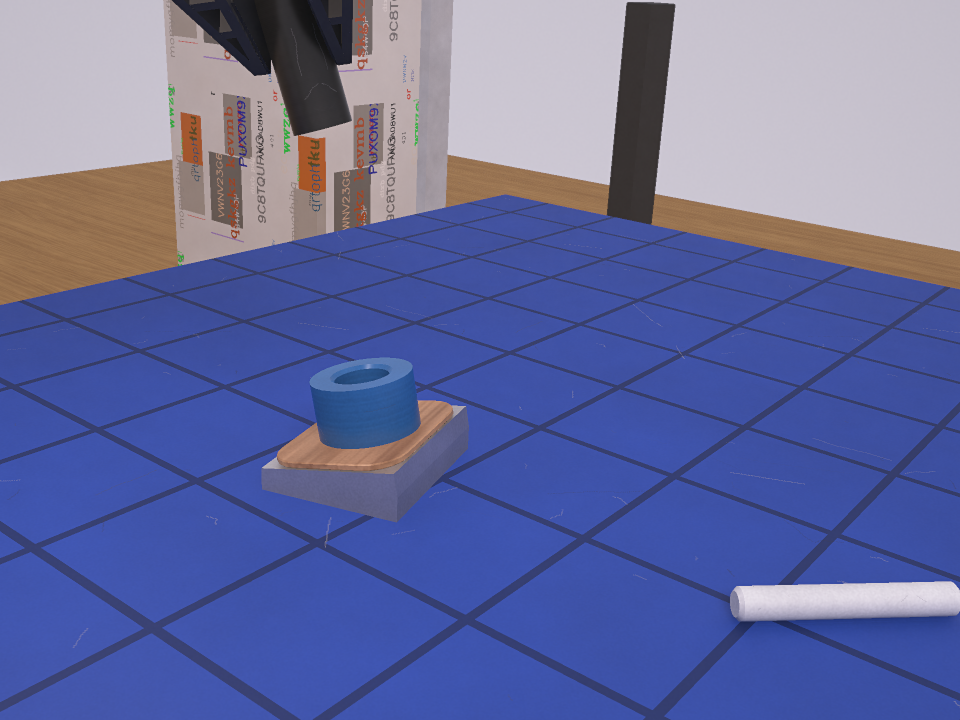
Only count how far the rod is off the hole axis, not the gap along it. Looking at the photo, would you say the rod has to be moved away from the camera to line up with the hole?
Yes
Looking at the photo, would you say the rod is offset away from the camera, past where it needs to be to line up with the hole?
No
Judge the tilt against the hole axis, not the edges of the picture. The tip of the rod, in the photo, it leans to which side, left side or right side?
right
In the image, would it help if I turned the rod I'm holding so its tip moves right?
No
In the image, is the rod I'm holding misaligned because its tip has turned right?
Yes
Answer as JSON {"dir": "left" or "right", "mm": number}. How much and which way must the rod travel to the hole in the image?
{"dir": "left", "mm": 0.7}
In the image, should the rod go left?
Yes
